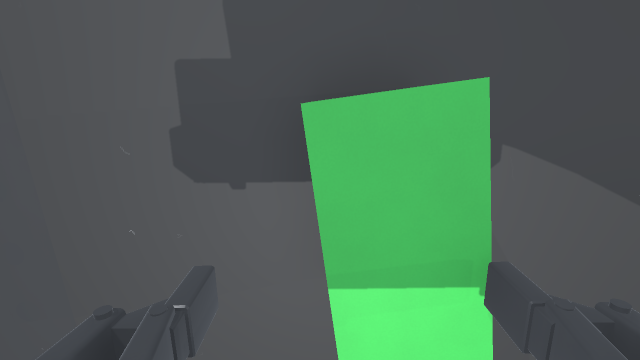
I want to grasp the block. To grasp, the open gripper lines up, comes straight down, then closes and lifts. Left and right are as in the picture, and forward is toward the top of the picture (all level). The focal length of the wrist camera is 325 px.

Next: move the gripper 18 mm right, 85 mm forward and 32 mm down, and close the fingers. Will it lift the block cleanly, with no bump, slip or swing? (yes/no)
no

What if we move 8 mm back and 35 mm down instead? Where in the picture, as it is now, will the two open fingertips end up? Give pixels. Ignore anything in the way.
(240, 260) and (445, 257)
